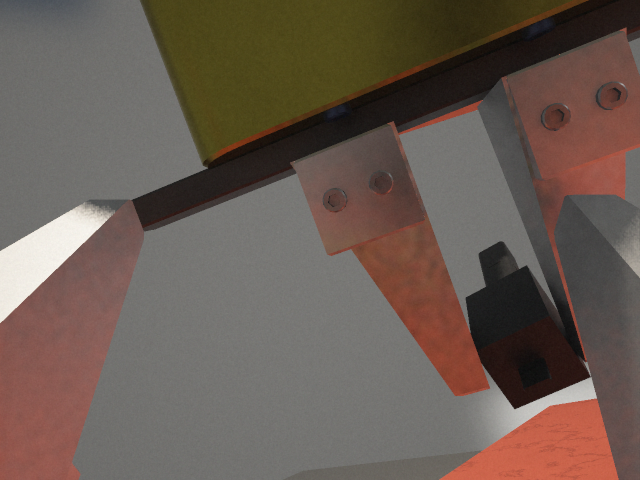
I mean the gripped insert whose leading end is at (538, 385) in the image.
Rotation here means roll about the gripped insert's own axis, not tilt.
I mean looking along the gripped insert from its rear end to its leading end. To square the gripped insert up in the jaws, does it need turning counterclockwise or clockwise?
Counterclockwise

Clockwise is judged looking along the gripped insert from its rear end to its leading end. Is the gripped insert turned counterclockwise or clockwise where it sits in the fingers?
Clockwise

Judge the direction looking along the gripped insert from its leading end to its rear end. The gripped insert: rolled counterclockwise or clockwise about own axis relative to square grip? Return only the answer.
Counterclockwise
